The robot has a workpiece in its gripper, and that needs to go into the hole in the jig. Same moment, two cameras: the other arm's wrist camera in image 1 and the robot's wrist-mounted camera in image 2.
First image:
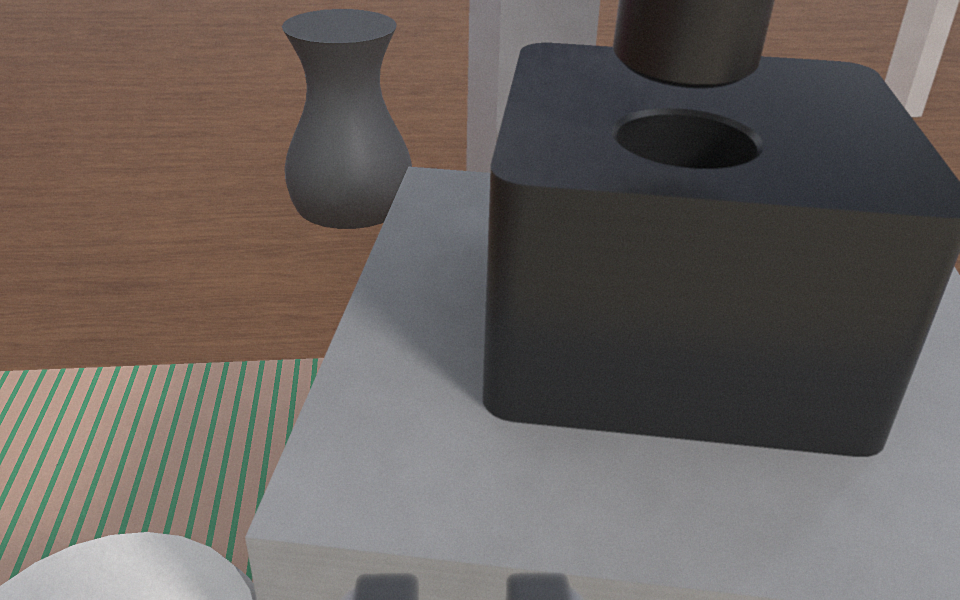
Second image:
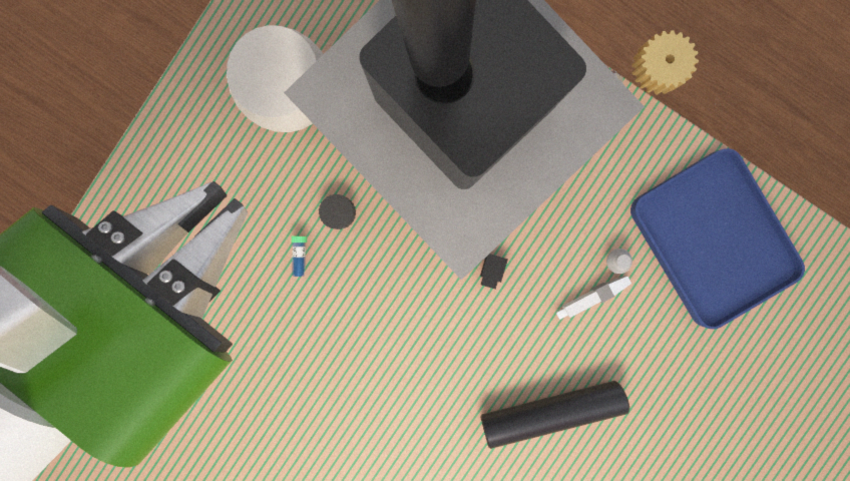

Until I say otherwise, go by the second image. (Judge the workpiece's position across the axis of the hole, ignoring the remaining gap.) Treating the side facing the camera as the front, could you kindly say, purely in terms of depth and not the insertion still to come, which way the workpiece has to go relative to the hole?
Toward the front
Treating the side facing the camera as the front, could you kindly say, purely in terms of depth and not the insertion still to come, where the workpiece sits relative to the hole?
Behind it
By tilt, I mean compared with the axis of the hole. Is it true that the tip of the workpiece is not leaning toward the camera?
Yes
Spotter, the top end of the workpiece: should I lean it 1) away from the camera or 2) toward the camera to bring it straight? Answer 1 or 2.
1
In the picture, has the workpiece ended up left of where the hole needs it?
Yes
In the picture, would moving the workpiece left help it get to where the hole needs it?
No
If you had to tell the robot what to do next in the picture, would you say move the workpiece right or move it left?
I'd say move it right.
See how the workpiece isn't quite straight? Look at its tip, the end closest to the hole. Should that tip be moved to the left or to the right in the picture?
Left
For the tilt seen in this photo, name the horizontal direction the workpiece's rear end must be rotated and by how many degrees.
Right, 3°
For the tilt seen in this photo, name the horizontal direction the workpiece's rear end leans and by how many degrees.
Left, 3°
